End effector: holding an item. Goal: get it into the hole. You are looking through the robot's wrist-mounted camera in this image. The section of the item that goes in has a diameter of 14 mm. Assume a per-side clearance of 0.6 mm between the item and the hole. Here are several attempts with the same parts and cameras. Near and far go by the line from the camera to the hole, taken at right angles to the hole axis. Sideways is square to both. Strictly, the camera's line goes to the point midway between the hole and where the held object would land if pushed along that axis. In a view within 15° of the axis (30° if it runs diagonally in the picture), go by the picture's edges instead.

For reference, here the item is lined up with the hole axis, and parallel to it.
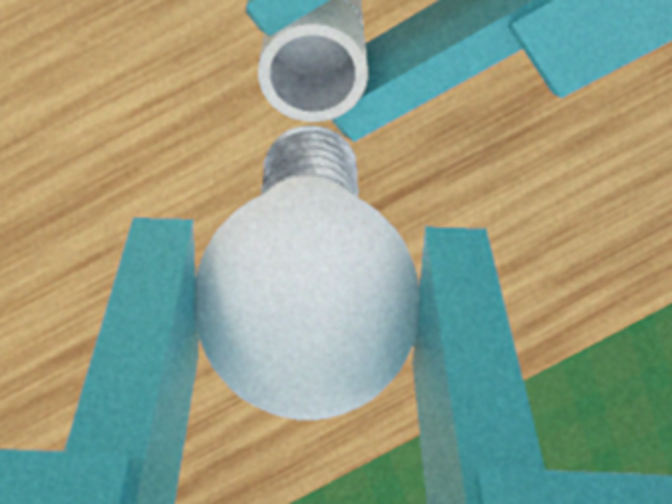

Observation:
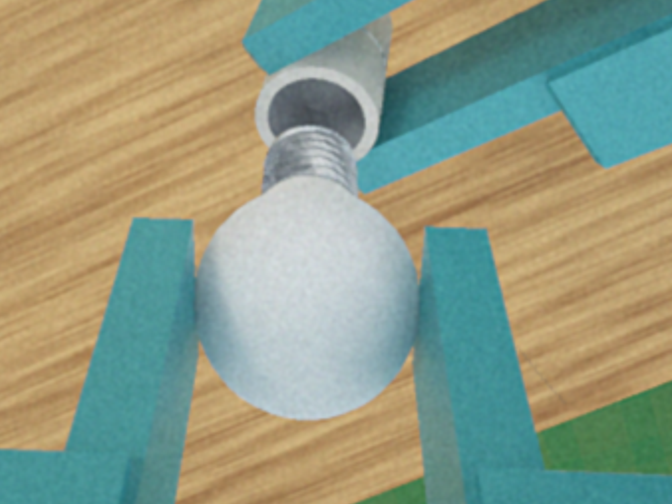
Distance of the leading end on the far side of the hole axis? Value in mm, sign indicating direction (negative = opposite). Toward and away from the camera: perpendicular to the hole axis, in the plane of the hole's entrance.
3
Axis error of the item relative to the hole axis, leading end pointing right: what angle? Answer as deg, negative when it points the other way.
-6
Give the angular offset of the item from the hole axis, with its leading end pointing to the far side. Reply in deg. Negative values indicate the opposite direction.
5

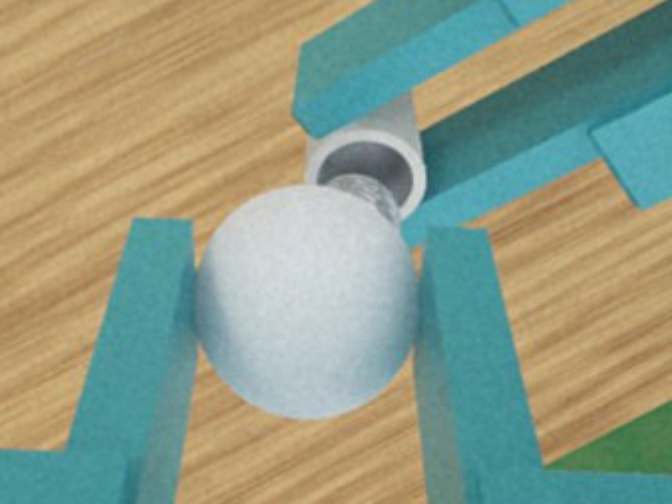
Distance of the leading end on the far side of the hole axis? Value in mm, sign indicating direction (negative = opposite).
1
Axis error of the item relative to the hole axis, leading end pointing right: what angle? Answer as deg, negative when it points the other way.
12
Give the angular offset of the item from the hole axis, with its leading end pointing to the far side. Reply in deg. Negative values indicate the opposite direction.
18

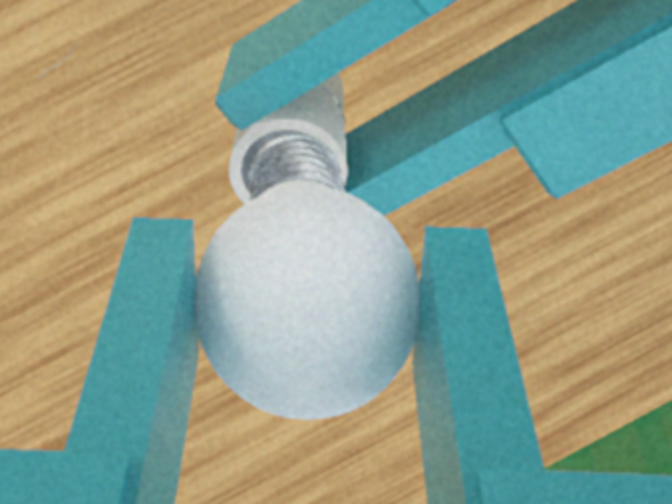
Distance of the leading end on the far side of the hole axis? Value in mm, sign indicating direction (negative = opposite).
-6
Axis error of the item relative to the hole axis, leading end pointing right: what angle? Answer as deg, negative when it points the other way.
-4
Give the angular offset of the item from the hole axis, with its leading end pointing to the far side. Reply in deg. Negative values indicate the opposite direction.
0

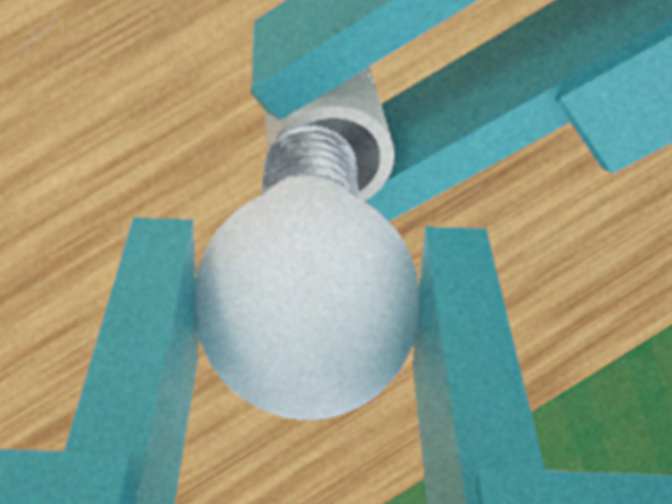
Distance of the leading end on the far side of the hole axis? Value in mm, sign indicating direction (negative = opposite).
-1
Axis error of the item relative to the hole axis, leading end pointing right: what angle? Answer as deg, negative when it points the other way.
5
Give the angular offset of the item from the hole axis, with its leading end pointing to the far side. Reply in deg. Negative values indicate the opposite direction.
3

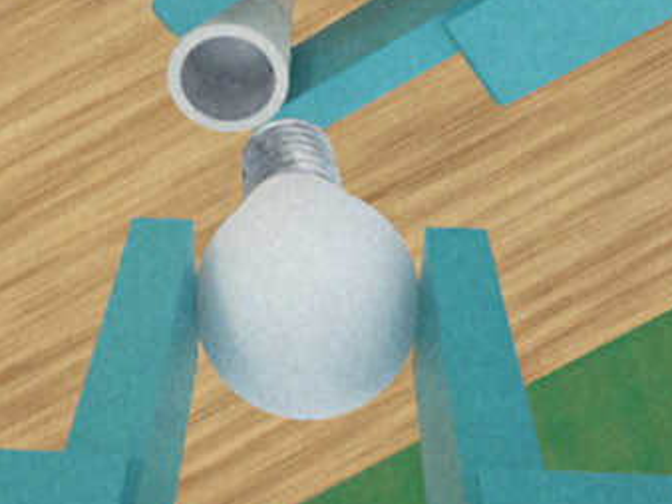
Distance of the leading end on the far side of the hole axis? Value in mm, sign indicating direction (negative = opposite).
5
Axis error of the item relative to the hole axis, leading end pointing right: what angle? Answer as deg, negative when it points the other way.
-7
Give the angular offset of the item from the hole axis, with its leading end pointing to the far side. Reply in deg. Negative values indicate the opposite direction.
-2

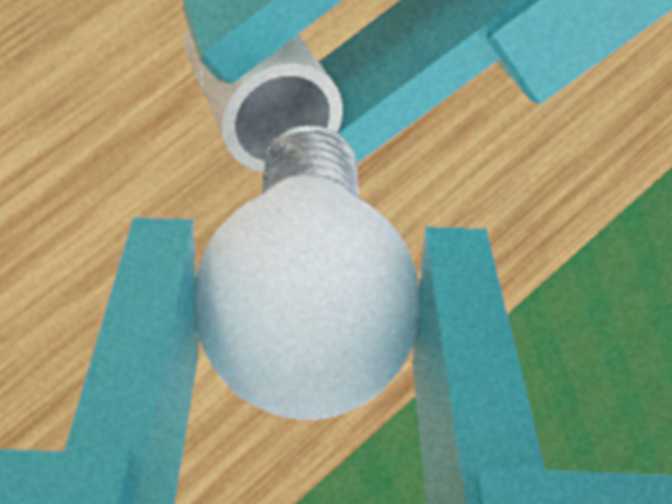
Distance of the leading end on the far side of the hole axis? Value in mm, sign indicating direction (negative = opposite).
4
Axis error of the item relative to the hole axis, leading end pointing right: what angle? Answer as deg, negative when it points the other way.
16
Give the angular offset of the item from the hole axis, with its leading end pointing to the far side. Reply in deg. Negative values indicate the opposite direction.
8

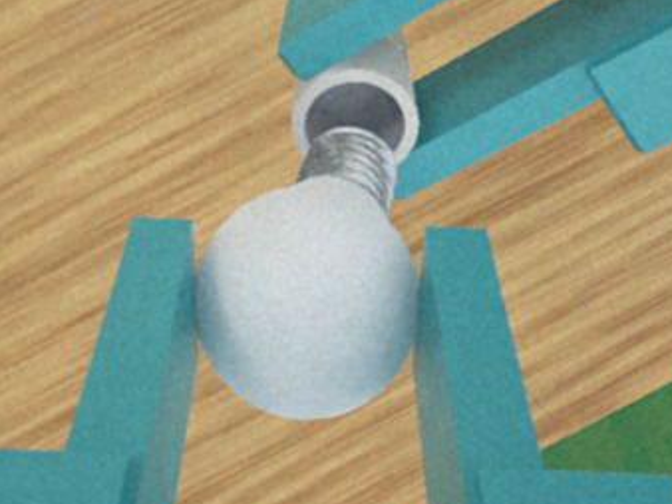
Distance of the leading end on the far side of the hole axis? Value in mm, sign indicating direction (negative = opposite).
4
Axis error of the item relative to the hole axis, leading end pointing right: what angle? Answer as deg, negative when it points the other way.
12
